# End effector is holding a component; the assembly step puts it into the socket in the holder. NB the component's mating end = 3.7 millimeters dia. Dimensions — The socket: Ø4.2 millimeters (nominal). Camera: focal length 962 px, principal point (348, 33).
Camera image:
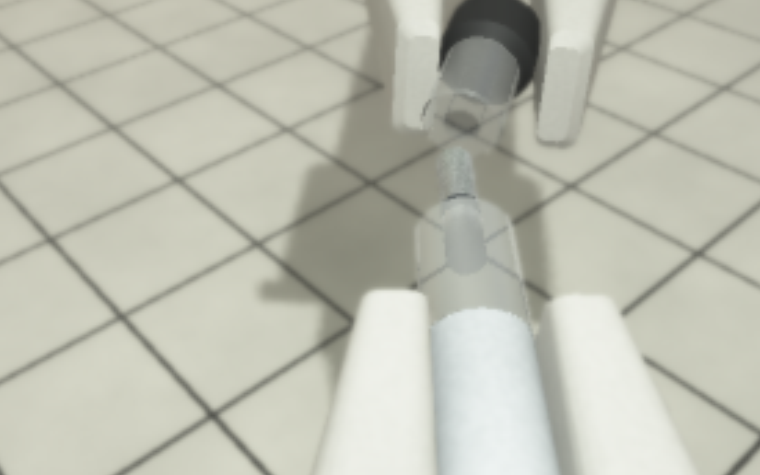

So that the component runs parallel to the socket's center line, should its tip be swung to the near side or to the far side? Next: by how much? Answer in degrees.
near side, 4°
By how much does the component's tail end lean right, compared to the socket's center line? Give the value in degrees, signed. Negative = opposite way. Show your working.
Tip at (453, 161)
30 mm back along its center line: (485, 405)
If it were straight, that would be at (371, 390)
The difference has a component of 112.7 px right
At about 13.37 px/mm, that's 112.7 / 13.37 = 8.4 mm
Its tail end leans asin(8.4 / 30) = 16° that way, so its tip points left
Answer: +16
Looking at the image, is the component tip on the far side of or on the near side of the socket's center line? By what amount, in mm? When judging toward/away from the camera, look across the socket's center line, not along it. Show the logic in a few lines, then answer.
Tip at (453, 161), socket at (461, 125)
Gap along the axis ≈ 11.3 mm
Pushed straight in, it lands at (475, 102)
Its miss has a component of 26.8 px to the near side
Scale that way ≈ 7.16 px/mm
Offset = 26.8 / 7.16 = 3.7 mm
Answer: near side, 3.7 mm
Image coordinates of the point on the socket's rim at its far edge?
(456, 139)
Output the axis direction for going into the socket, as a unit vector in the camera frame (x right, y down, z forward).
[0.30, -0.48, 0.82]
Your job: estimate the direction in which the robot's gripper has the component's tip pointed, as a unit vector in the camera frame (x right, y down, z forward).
[0.01, -0.50, 0.87]
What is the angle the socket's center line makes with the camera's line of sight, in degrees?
36°
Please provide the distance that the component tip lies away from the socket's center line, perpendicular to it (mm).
3.8 mm
